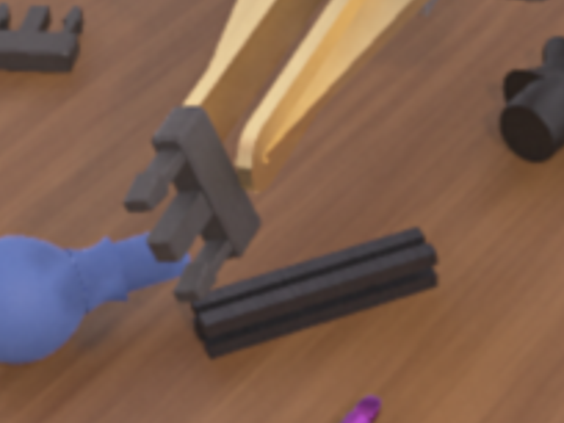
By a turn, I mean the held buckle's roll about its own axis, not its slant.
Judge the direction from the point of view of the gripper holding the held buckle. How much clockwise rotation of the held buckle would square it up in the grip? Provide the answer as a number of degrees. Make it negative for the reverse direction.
-17
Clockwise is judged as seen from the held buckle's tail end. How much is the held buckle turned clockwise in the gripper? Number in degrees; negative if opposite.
17
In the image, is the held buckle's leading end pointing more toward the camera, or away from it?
toward
